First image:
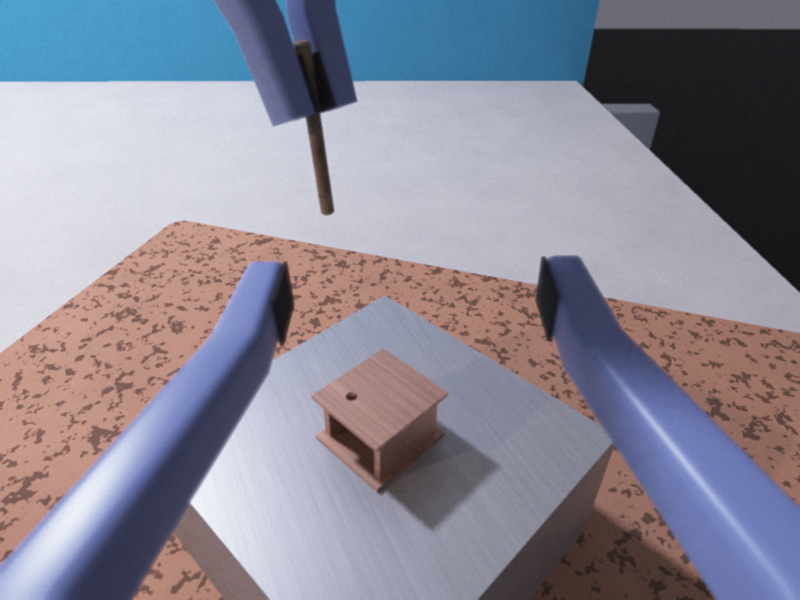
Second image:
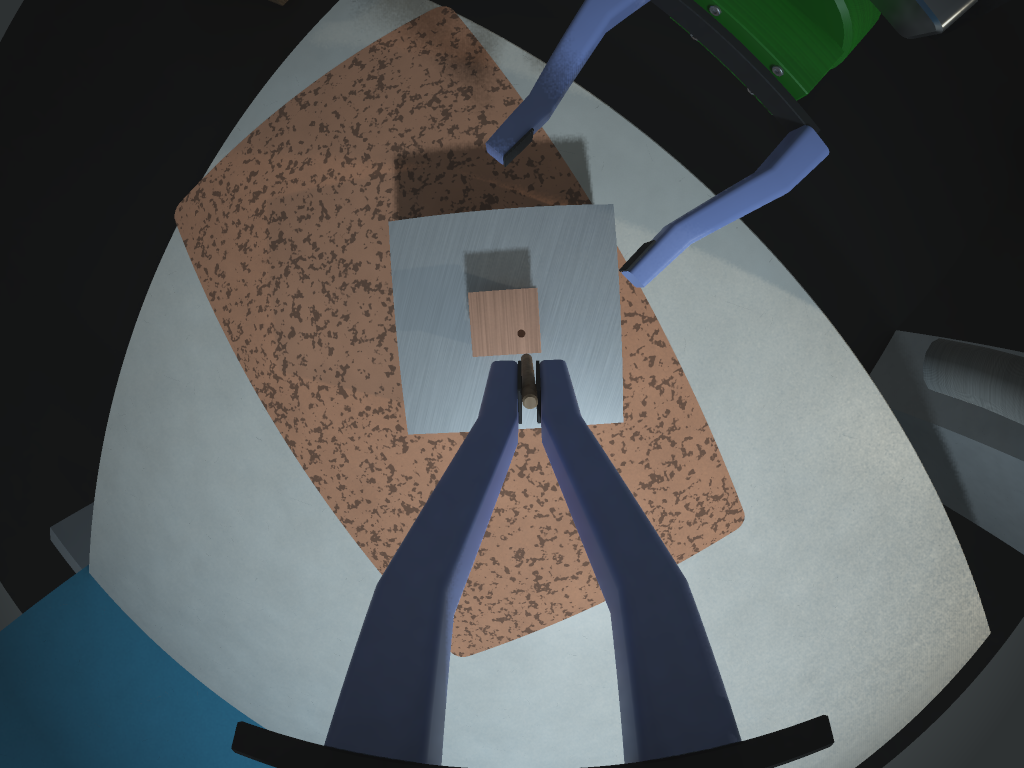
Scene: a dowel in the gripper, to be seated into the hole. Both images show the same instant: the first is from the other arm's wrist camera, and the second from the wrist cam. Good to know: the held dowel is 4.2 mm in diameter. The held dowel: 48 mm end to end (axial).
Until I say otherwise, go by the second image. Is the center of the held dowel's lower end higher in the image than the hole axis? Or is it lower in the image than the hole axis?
Lower
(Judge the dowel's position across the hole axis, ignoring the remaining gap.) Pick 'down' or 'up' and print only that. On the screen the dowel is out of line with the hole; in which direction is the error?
down
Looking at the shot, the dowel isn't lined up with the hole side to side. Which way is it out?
Right
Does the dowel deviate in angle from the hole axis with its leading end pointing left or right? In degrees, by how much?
Left, 1°
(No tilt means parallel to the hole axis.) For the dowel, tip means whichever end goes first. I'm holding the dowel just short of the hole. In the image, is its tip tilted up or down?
Up
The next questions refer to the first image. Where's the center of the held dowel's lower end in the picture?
(327, 213)
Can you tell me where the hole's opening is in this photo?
(351, 396)
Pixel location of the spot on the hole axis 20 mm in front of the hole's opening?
(349, 356)
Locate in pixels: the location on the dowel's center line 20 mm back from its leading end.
(317, 147)
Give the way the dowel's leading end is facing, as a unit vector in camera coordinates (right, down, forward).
[0.07, 0.84, 0.53]
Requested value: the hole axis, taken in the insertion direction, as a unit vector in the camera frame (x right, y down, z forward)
[-0.02, 0.81, 0.59]
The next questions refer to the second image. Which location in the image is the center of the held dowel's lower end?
(526, 358)
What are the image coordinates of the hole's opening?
(521, 333)
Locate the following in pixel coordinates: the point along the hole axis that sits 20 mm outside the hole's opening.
(520, 336)
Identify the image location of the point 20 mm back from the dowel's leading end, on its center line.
(527, 373)
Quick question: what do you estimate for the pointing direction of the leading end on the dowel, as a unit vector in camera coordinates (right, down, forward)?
[0.00, -0.30, 0.96]
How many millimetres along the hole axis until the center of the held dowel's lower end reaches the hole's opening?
76.9 mm
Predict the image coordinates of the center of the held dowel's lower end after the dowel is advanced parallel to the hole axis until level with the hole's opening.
(526, 339)
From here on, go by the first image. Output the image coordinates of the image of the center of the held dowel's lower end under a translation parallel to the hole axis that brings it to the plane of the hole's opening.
(339, 395)
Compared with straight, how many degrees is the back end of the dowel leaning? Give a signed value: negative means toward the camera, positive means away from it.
+4°
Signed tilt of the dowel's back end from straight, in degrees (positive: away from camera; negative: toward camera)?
+4°
